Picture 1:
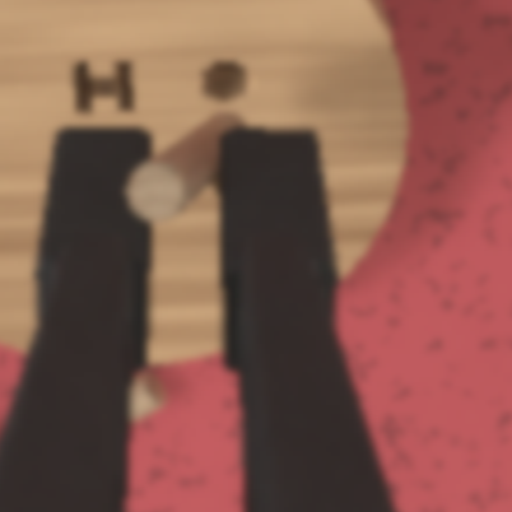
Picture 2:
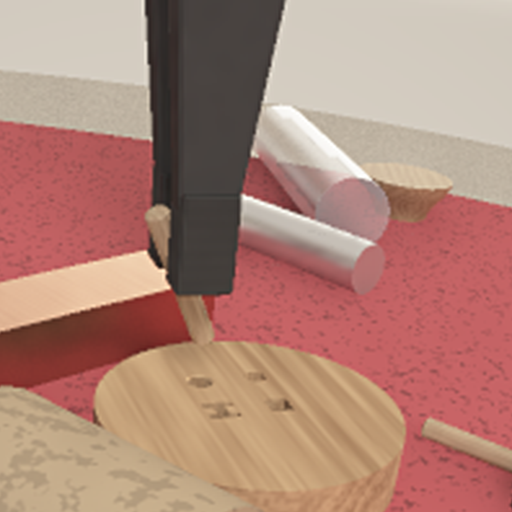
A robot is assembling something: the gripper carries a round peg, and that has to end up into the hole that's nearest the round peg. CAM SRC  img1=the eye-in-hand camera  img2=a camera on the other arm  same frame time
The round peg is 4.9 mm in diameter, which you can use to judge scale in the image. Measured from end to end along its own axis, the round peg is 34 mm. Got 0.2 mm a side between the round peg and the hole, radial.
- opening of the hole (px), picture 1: (225, 82)
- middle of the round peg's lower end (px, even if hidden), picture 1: (226, 134)
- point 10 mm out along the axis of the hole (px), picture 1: (227, 132)
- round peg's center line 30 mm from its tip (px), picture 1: (167, 184)
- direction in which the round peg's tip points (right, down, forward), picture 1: [0.22, -0.02, 0.97]
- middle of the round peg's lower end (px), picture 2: (204, 338)
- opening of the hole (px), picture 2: (199, 381)
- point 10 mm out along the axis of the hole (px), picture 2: (203, 339)
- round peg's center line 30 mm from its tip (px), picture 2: (162, 228)
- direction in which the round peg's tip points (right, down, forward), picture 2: [0.29, 0.63, 0.72]
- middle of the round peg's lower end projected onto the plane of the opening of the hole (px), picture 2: (200, 381)
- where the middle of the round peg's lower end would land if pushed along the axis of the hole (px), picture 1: (224, 82)
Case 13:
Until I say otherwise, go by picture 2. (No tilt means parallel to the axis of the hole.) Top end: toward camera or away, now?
toward
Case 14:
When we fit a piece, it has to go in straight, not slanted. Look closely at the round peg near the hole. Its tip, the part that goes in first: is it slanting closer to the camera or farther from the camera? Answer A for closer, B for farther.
B
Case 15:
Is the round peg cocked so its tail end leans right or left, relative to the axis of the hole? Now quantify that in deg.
left, 19.3°
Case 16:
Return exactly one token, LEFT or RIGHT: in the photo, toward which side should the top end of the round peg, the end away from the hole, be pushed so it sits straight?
RIGHT
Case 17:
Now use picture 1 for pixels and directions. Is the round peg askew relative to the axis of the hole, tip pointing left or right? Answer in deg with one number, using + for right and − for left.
9.8
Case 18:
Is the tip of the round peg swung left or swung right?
It's swung right.
